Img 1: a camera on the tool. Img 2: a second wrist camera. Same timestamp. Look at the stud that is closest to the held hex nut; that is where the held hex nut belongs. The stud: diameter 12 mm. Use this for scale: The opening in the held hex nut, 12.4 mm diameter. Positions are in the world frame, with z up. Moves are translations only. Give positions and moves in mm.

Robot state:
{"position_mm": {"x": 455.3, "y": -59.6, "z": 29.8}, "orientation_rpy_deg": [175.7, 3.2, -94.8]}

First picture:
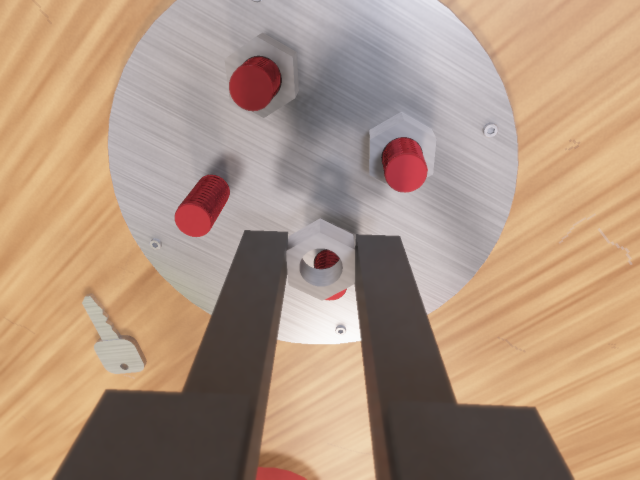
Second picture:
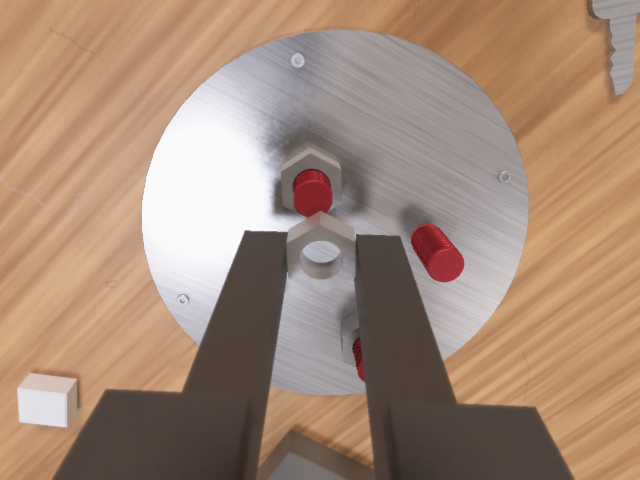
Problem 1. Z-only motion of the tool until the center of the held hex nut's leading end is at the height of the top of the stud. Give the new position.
{"x": 455.3, "y": -59.6, "z": 28.7}
